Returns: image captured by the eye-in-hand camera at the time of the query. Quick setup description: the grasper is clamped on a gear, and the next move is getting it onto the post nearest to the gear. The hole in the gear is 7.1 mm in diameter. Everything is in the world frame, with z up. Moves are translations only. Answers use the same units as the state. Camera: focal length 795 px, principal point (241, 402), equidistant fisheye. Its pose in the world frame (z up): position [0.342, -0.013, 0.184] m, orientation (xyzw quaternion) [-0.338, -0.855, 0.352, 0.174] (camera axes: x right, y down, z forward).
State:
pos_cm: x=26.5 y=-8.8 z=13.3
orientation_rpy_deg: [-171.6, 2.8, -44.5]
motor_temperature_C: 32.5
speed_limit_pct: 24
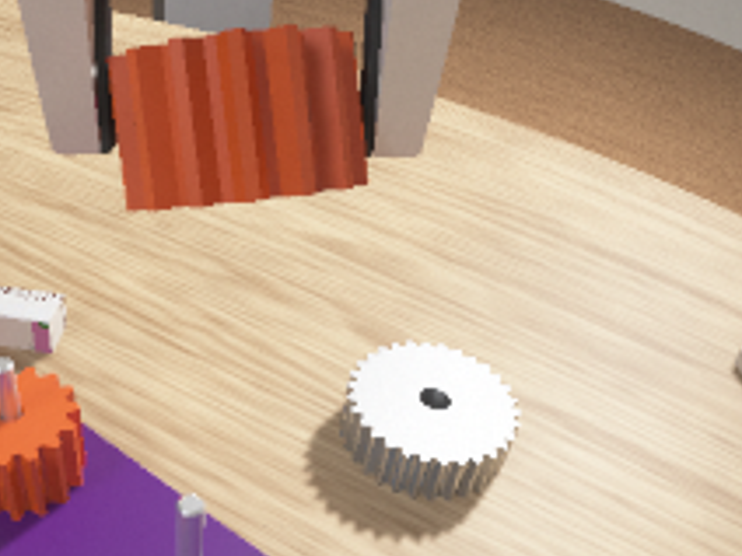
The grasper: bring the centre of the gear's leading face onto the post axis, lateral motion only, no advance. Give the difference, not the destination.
x=0.7 y=-0.3 z=0.0
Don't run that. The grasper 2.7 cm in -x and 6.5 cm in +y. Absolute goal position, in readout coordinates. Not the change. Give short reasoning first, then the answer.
Now at x=26.5 y=-8.8 z=13.3
Move by x=-2.7 y=6.5 z=0.0
x: 26.5 - 2.7 = 23.8
y: -8.8 + 6.5 = -2.3
z: 13.3 + 0.0 = 13.3
So: x=23.8 y=-2.3 z=13.3
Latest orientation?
[-171.6, 2.8, -44.5]
